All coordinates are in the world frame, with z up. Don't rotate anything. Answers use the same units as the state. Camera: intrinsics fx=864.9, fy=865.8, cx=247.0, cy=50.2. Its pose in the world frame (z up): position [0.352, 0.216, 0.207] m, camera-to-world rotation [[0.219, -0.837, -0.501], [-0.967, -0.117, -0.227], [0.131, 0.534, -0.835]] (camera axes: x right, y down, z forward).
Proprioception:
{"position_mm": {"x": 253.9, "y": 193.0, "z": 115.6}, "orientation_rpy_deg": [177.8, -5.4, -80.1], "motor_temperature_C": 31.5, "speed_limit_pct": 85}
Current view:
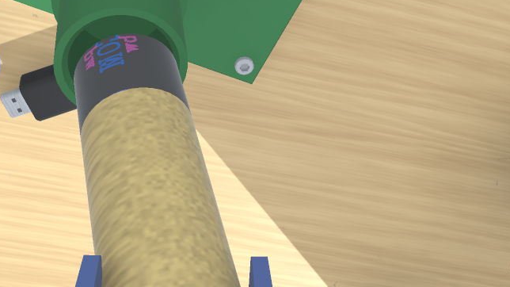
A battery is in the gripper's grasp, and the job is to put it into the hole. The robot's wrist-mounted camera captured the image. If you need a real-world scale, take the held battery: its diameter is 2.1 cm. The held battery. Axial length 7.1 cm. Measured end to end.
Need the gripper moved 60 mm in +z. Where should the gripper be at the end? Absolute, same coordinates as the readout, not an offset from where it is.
{"x": 253.9, "y": 193.0, "z": 175.6}
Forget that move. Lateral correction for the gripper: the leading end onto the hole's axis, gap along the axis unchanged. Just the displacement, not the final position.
{"x": 0.7, "y": 1.1, "z": 0.0}
